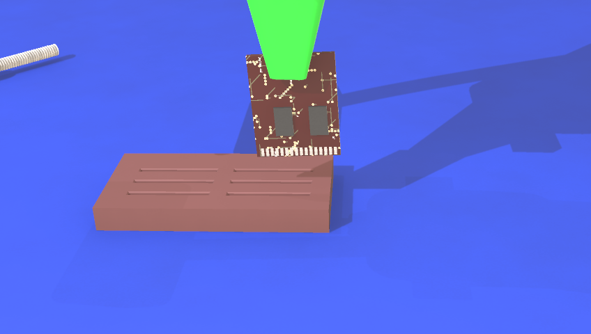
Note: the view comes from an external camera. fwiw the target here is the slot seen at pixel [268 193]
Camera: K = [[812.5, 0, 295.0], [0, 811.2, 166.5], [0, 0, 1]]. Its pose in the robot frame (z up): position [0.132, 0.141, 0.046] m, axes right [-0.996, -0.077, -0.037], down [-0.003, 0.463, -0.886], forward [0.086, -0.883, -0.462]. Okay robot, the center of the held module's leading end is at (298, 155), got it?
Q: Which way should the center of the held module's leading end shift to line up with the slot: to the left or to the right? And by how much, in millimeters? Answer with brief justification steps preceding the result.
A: Leading end at (298, 155), slot at (268, 193)
Gap along the axis ≈ 17.9 mm
Pushed straight in, it lands at (300, 193)
Its miss has a component of 31.9 px to the right
Scale that way ≈ 2.37 px/mm
Offset = 31.9 / 2.37 = 13.5 mm
Final answer: left, 13.5 mm
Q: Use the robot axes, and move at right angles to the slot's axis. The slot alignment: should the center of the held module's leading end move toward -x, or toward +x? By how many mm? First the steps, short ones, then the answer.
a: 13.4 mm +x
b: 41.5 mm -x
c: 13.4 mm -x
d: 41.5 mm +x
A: Move to the right ≈ -13.5 mm, along [-0.99, -0.11, 0.00]
Move away from the viewer ≈ 0.6 mm, along [0.11, -0.99, 0.00]
x: -13.5 × -0.99 + 0.6 × 0.11 = 13.4 mm
Final answer: a
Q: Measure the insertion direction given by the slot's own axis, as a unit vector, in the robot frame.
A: [0.00, 0.00, -1.00]
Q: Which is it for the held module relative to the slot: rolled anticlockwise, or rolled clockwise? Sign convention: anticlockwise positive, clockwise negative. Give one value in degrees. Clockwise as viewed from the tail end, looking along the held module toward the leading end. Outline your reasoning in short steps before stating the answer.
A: Across its leading end, its midline runs from (257, 156) to (340, 154)
Matched to the slot, that would run from (257, 156) to (340, 153)
So it's rolled about 1° clockwise
Final answer: -1
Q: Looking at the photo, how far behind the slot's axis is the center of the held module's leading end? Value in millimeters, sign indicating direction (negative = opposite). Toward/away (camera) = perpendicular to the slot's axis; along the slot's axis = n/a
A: -0.6
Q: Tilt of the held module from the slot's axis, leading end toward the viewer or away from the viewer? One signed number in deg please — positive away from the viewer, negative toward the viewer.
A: 1
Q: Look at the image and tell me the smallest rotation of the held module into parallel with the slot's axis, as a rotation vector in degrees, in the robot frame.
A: [2, -2, 0]
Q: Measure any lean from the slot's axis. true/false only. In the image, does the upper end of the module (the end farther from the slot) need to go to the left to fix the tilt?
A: false
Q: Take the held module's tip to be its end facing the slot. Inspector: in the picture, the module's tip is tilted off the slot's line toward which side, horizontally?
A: Right
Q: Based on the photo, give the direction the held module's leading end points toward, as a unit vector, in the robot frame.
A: [-0.04, -0.03, -1.00]
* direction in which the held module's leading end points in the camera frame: [0.08, 0.87, 0.48]
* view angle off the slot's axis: 61°
